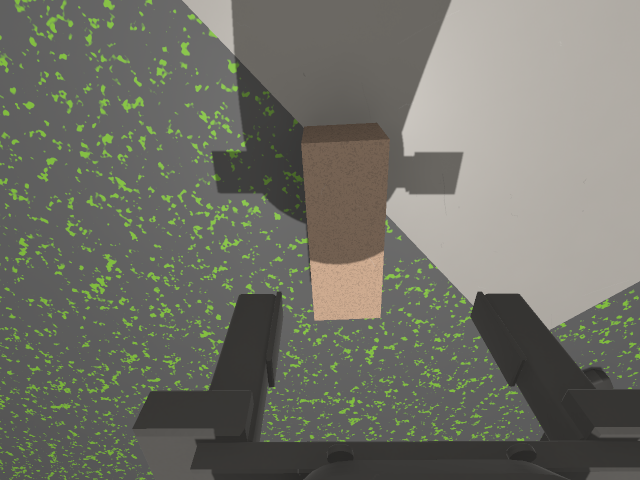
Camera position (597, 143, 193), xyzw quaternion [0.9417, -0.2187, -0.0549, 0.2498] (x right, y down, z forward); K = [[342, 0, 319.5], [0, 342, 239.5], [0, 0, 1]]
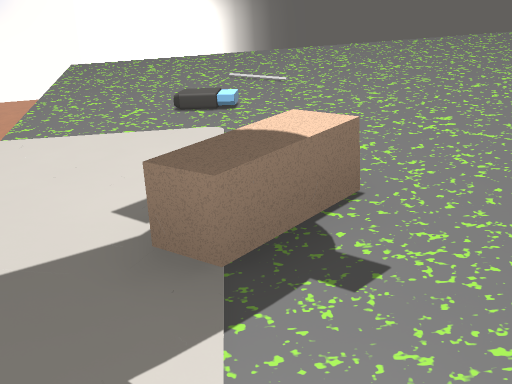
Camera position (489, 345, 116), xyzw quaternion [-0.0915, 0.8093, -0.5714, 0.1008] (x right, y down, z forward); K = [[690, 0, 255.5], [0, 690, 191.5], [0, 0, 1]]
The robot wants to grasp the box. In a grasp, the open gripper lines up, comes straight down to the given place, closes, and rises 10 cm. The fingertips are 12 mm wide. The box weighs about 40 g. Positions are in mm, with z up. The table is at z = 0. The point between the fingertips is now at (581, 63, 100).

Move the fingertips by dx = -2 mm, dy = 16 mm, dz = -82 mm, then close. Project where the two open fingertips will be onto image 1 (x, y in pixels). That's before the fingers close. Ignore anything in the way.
(278, 184) and (402, 184)

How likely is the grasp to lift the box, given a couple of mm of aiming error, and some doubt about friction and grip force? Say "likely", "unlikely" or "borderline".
likely

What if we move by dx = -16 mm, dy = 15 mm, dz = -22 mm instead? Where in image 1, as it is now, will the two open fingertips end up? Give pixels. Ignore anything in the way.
(234, 255) and (402, 255)

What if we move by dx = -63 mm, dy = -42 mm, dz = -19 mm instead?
(215, 381) and (351, 380)
